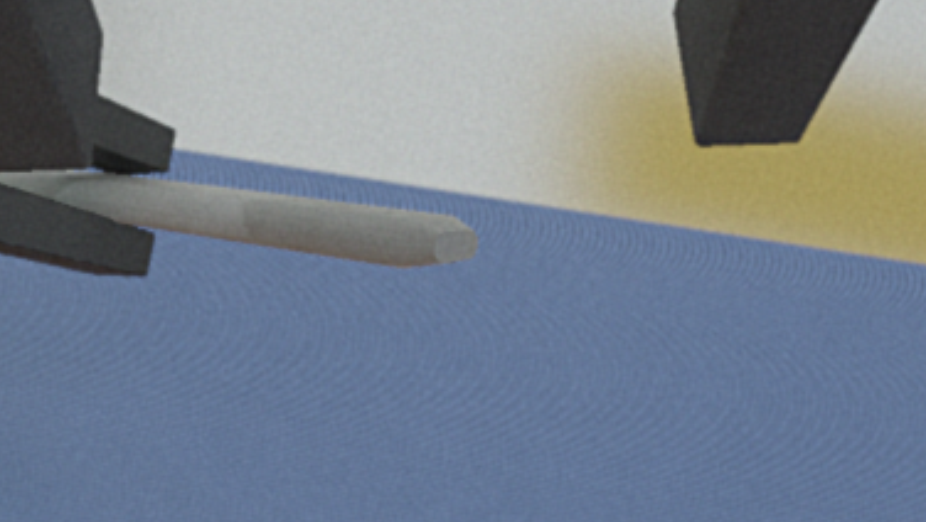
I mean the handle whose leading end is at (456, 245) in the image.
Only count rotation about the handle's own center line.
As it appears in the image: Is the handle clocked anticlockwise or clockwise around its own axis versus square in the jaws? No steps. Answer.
anticlockwise
